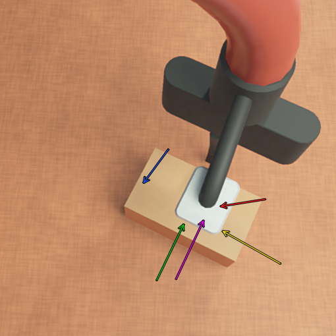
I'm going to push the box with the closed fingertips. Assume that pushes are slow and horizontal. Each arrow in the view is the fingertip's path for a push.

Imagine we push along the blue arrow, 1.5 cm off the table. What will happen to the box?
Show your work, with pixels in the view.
The push goes from [168, 149] to [143, 182].
In the view, it goes mostly down.
The center of mass is at [191, 208].
The push's line passes left of the center of mass.
Pushing down, left of the center of mass, turns it counterclockwise.
Answer: It slides, and turns counterclockwise by about 25° (seen from above).
